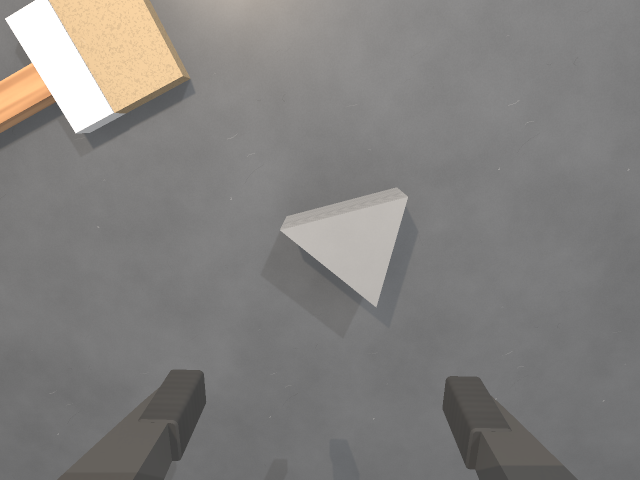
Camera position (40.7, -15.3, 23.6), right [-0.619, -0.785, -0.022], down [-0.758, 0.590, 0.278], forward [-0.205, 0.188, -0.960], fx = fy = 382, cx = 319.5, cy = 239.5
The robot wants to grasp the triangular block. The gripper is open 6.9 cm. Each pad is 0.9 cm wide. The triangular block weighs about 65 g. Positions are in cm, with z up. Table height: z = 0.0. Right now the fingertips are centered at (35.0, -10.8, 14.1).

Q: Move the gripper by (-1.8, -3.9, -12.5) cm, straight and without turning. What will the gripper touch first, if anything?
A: The triangular block

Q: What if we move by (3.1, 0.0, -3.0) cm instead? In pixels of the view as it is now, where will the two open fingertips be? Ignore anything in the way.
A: (172, 272) and (369, 275)

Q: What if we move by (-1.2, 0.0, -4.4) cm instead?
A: (258, 337) and (428, 340)

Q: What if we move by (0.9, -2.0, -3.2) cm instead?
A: (258, 284) and (452, 287)

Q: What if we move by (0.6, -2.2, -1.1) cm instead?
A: (255, 315) and (483, 320)

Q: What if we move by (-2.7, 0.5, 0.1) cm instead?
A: (250, 457) and (477, 463)
